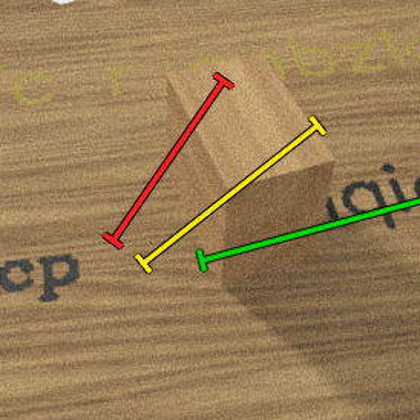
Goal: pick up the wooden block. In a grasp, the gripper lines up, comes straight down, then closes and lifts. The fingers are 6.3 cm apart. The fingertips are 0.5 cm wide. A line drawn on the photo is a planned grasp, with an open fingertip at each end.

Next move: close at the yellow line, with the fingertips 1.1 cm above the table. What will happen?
It's held firmly, and lifts cleanly.
